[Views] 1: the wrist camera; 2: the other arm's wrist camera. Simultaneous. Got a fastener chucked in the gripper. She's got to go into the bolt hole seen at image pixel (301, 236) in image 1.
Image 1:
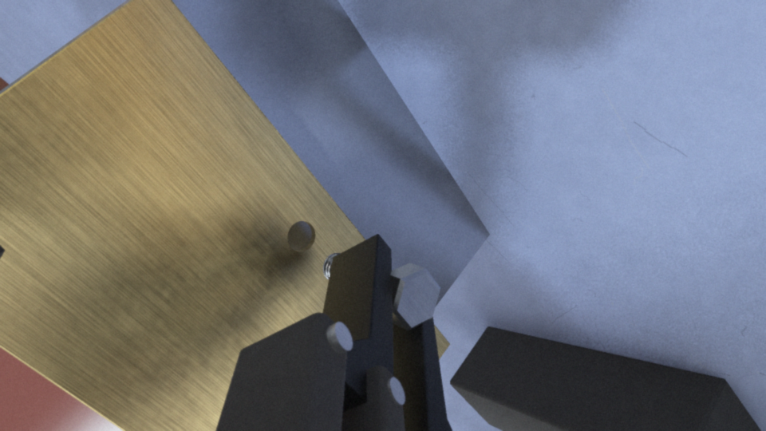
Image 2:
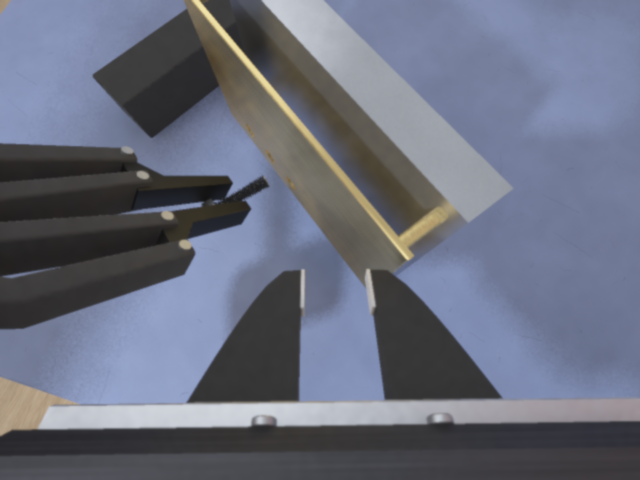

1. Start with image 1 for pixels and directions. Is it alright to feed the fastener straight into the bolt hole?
No. Swing the fastener's tail end 2 deg up in the image, pivoting on its leading end. Move the fastener 5 mm up in the image and 7 mm toward the camera. Then guide it straight in.
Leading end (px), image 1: (334, 266)
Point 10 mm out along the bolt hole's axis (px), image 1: (318, 240)
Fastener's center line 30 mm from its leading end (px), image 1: (402, 293)
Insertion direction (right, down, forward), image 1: [-0.58, -0.09, 0.81]
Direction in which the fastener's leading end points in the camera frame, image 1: [-0.59, -0.13, 0.79]
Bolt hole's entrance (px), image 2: (291, 183)
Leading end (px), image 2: (266, 180)
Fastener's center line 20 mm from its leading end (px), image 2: (233, 199)
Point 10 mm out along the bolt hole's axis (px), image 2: (275, 193)
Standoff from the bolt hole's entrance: 10 mm
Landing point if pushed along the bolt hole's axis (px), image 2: (281, 170)
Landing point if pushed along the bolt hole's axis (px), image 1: (316, 260)
